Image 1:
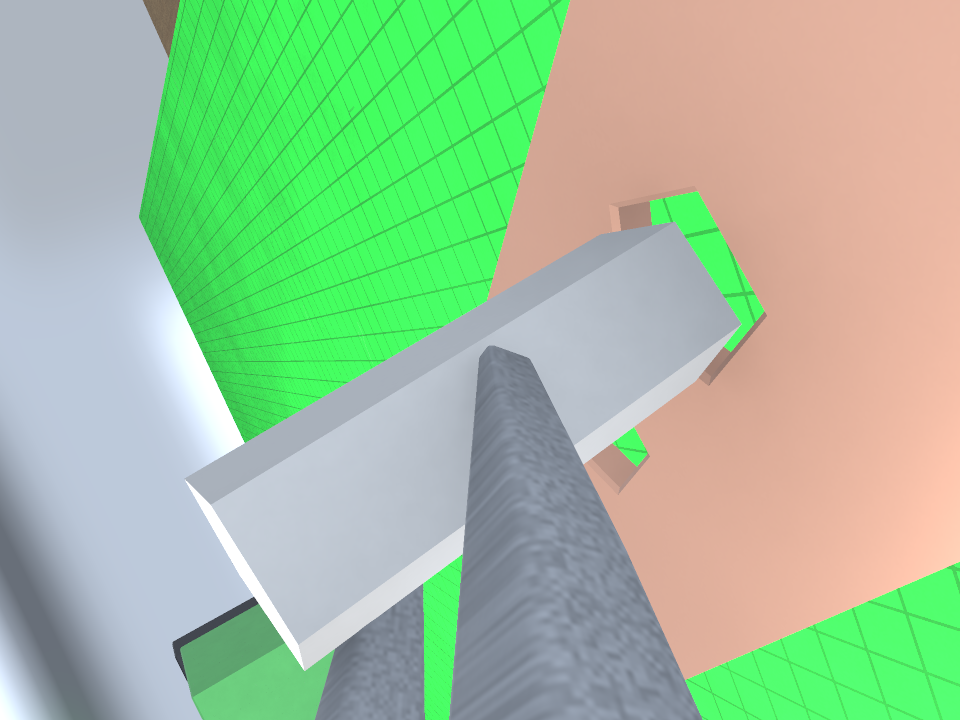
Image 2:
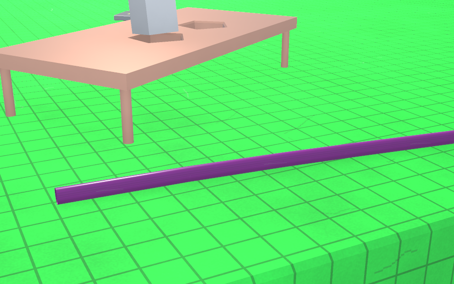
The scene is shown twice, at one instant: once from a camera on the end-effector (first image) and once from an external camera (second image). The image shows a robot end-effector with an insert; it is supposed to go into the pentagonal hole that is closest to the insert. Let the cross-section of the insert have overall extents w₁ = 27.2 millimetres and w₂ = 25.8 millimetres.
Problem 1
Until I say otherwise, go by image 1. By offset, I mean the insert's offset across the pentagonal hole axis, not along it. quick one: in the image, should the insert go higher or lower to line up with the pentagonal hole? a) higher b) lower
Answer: a

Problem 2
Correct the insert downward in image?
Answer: No

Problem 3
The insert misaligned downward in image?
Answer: Yes

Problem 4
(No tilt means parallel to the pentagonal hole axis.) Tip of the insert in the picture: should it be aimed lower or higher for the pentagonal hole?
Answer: lower

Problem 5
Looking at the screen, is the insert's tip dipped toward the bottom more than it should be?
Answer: No

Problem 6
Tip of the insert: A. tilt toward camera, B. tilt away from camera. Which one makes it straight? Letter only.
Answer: A
